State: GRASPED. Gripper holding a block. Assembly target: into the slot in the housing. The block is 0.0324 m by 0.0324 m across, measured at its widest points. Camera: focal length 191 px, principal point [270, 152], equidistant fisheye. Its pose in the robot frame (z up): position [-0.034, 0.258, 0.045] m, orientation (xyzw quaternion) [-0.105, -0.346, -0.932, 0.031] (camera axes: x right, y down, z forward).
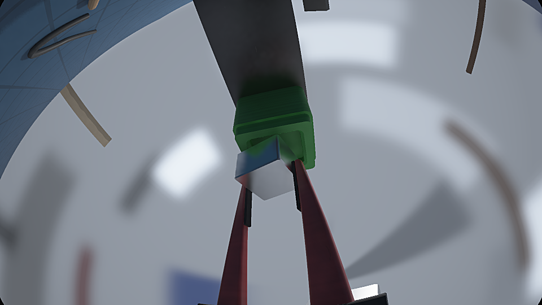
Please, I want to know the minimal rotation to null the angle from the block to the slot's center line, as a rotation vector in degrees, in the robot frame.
[-3, 0, 0]

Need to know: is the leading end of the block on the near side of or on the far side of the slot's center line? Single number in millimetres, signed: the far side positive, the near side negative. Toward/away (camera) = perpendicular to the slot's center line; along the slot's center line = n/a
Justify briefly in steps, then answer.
Leading end at [269, 158], slot at [279, 153]
Gap along the axis ≈ 3.2 mm
Pushed straight in, it lands at [269, 154]
Its miss has a component of 0.3 px to the far side
Scale that way ≈ 0.95 px/mm
Offset = 0.3 / 0.95 = 0.3 mm
So: 0.3

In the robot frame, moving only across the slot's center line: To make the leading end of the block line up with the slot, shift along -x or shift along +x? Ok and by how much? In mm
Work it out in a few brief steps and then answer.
Move right ≈ 6.5 mm, along [-0.99, 0.06, 0.16]
Move to the far side ≈ -0.3 mm, along [0.16, -0.01, 0.99]
x: 6.5 × -0.99 + -0.3 × 0.16 = -6.5 mm
So: -x, 6.5 mm

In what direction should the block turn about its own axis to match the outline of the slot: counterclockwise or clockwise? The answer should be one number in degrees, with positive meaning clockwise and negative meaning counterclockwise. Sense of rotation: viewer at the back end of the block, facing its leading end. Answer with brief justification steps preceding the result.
Across its leading end, its midline runs from [251, 166] to [289, 149]
Matched to the slot, that would run from [248, 162] to [292, 154]
So it's rolled about 20° counterclockwise
So: 20

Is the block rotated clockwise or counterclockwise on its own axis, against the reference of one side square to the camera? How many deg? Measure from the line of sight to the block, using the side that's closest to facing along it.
Counterclockwise, 32 degrees

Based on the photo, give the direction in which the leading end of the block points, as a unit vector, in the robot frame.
[0.05, 1.00, 0.06]
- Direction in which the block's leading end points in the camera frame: [-0.02, -0.71, 0.70]
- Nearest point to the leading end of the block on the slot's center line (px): [279, 157]
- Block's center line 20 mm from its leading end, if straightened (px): [271, 183]
